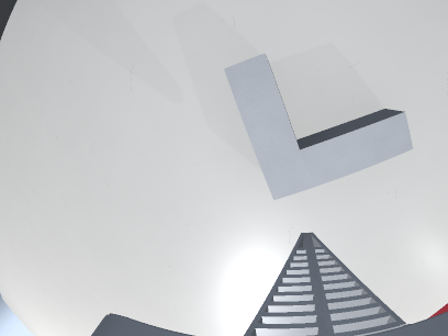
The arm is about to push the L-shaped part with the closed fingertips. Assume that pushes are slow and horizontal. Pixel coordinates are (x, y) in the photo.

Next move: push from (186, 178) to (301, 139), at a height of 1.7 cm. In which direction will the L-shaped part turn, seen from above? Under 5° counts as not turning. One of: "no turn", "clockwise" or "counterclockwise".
no turn

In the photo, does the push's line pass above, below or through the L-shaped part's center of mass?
Through it

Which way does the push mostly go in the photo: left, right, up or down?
right
